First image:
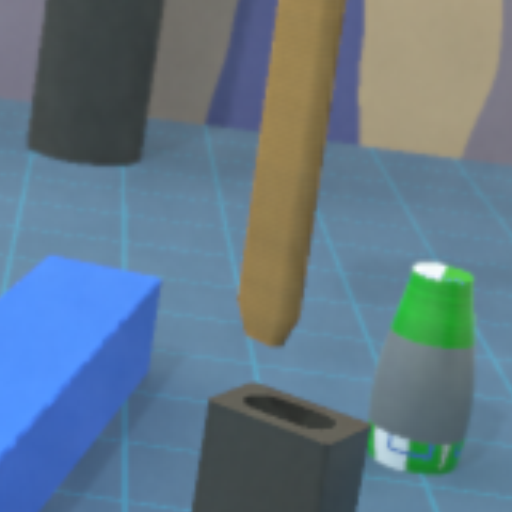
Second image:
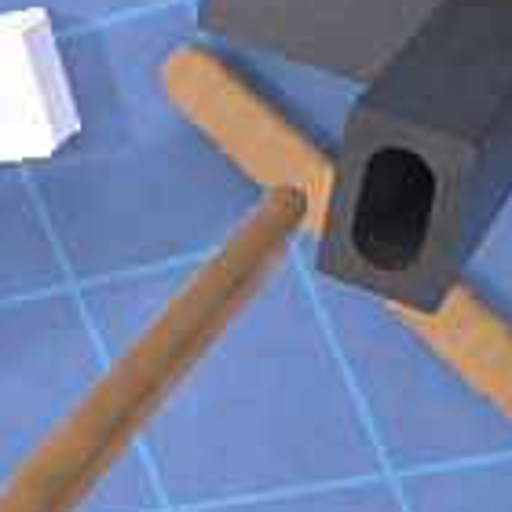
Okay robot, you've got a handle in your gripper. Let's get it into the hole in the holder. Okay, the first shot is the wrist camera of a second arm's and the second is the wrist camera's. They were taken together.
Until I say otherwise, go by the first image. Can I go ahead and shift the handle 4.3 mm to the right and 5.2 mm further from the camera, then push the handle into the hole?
No. Twist the handle 16° anticlockwise, as seen from its tail end. Then make that move, and guide it straight in.
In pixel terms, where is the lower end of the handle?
(263, 340)
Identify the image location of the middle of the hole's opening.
(289, 411)
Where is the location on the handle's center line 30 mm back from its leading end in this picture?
(299, 91)
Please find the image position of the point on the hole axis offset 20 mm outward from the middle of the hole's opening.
(315, 253)
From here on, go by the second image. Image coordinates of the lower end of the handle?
(286, 213)
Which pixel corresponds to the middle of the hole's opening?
(393, 209)
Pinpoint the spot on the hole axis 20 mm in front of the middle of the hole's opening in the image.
(321, 306)
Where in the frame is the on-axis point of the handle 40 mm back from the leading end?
(100, 428)
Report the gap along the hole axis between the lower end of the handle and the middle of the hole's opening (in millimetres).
10.0 mm
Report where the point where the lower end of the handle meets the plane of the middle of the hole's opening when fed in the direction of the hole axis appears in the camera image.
(323, 169)
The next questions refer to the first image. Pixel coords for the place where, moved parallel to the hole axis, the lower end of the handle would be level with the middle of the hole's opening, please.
(251, 419)
